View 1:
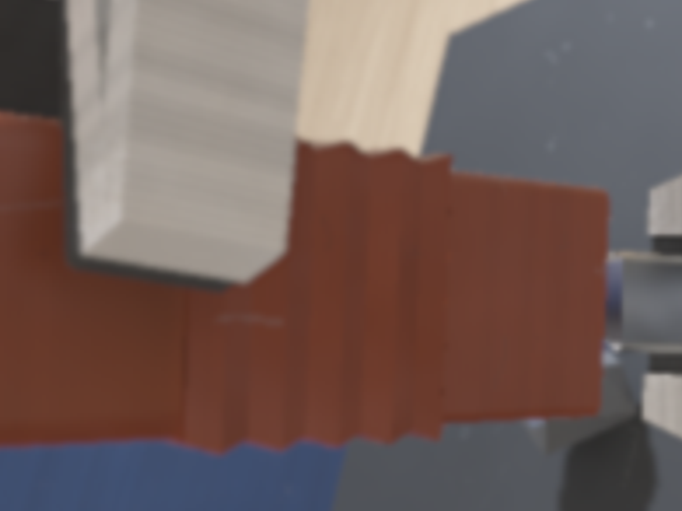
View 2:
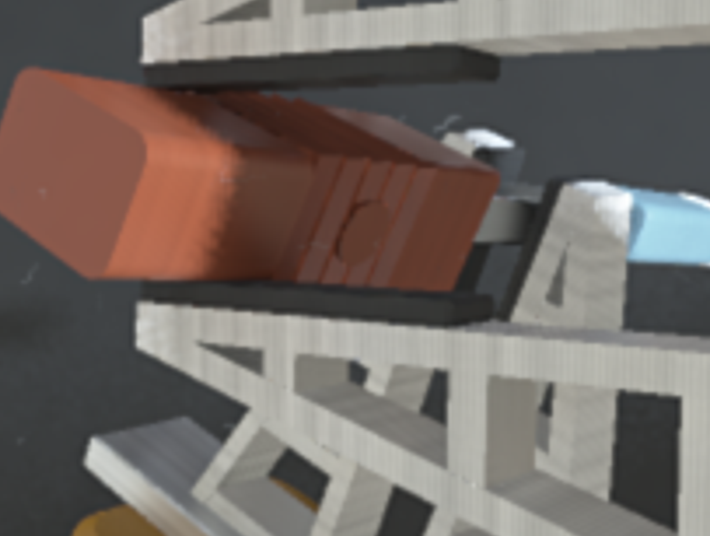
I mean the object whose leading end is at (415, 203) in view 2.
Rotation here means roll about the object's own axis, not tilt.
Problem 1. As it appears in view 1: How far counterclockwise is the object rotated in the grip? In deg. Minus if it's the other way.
-24

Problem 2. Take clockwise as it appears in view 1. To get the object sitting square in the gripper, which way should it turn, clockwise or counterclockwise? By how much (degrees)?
Counterclockwise, 24°

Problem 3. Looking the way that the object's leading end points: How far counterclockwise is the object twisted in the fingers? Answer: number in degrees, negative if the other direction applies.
-24

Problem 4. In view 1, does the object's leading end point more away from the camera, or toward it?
Away

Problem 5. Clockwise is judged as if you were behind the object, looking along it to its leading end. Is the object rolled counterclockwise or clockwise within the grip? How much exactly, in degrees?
Clockwise, 24°
